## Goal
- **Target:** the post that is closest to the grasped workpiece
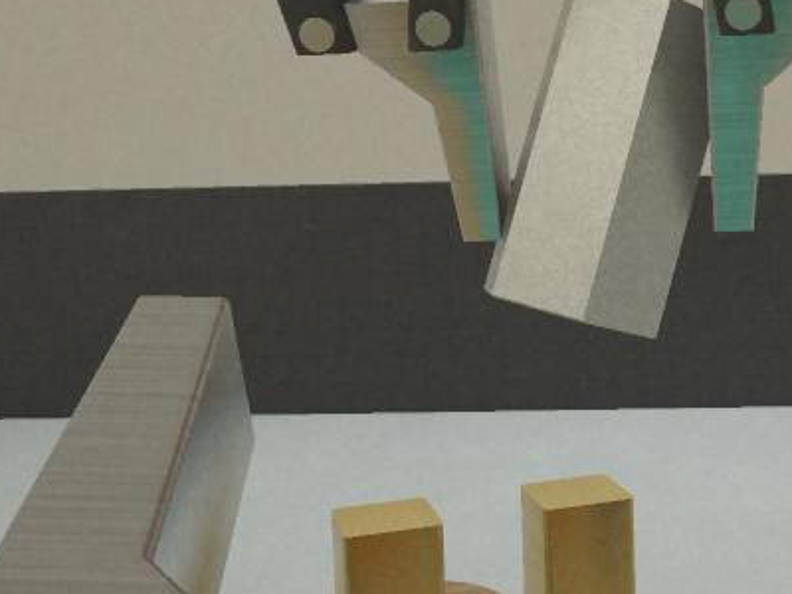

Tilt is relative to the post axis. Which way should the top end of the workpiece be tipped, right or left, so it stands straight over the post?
It should be tipped left.

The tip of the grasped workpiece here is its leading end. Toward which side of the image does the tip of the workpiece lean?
Left

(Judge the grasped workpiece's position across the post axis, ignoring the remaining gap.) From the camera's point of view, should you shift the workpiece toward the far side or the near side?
The near side

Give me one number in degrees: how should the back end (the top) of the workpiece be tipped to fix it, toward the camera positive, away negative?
+6°

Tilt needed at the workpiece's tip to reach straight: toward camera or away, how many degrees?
Away, 6°
